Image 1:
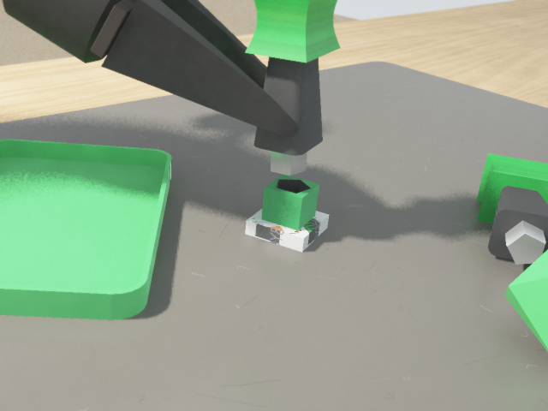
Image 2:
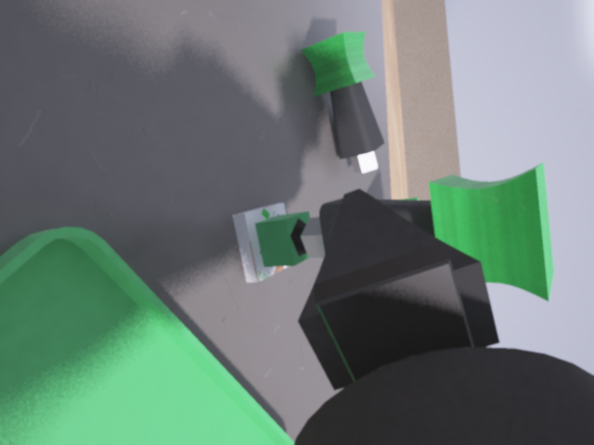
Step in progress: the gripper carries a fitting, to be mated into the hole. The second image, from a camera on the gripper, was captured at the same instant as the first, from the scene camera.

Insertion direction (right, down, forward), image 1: [-0.10, 0.90, 0.42]

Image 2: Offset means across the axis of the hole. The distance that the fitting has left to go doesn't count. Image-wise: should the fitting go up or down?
Up

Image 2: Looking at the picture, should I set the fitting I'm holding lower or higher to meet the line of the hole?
higher
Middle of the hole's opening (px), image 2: (302, 237)

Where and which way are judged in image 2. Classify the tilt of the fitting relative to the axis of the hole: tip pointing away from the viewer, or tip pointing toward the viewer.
Away

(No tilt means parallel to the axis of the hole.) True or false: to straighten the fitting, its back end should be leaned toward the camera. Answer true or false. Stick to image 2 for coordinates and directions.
false
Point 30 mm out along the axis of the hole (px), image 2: (360, 232)
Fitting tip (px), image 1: (287, 169)
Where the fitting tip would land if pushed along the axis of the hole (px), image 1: (285, 183)
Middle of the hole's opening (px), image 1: (292, 185)
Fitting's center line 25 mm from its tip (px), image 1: (290, 121)
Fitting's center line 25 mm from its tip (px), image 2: (361, 235)

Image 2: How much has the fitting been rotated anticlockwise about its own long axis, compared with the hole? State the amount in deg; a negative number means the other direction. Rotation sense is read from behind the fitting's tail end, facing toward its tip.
-1

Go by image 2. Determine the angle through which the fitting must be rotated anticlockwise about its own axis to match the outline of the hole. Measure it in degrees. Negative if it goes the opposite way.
+1

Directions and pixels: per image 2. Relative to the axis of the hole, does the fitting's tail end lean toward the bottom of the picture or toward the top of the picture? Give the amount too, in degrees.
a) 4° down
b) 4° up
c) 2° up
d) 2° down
d

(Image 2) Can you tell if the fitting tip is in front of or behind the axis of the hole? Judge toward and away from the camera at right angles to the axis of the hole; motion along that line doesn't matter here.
In front
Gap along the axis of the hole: 8.0 mm
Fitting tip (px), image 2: (312, 238)
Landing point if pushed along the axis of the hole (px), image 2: (297, 239)
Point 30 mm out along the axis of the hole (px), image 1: (299, 129)

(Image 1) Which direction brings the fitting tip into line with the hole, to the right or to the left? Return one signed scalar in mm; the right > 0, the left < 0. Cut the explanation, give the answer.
+3.6

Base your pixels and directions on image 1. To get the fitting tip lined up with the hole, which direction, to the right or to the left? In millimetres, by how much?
Right, 3.6 mm
